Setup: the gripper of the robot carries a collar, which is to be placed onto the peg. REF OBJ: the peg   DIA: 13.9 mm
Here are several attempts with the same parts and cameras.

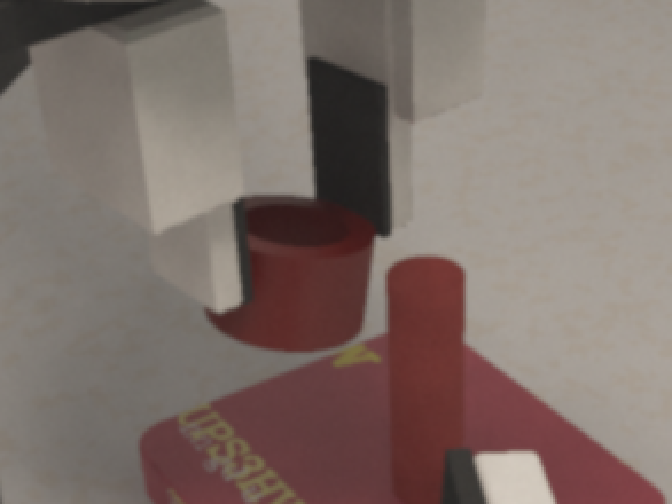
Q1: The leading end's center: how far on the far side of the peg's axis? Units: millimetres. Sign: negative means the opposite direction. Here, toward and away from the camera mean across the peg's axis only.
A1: -19.7

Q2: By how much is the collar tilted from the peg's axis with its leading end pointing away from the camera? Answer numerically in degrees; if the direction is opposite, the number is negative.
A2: -7
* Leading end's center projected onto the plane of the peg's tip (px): (286, 344)
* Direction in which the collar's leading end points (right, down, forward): [-0.12, 0.86, 0.49]

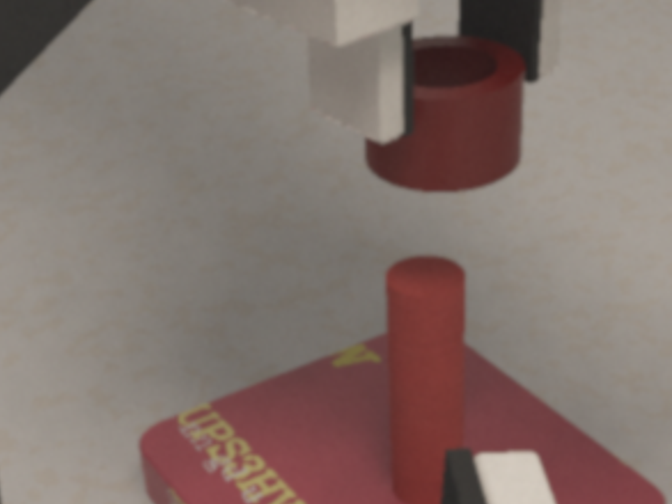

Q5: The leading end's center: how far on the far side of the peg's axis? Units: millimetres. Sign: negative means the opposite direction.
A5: 0.8

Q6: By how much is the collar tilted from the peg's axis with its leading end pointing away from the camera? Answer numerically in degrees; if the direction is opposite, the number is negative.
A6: 0
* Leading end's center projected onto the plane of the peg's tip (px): (443, 272)
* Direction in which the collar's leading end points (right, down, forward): [0.05, 0.80, 0.60]

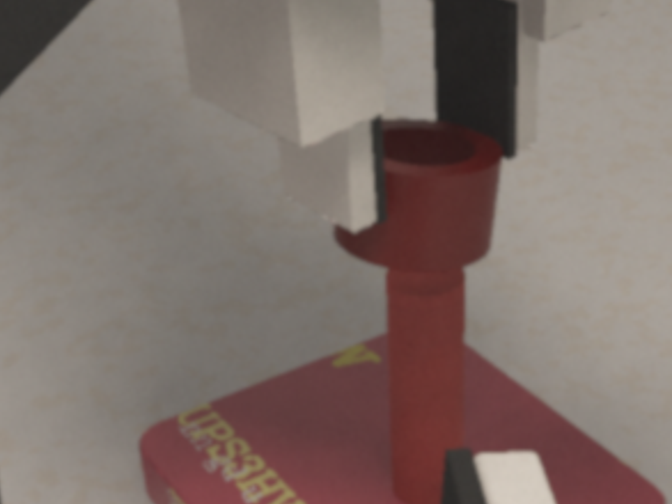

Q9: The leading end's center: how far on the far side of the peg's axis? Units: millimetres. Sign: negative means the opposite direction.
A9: -11.1

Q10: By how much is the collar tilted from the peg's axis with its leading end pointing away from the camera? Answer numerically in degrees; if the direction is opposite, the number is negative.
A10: -6
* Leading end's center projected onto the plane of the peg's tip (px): (413, 310)
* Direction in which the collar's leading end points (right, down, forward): [-0.06, 0.85, 0.52]
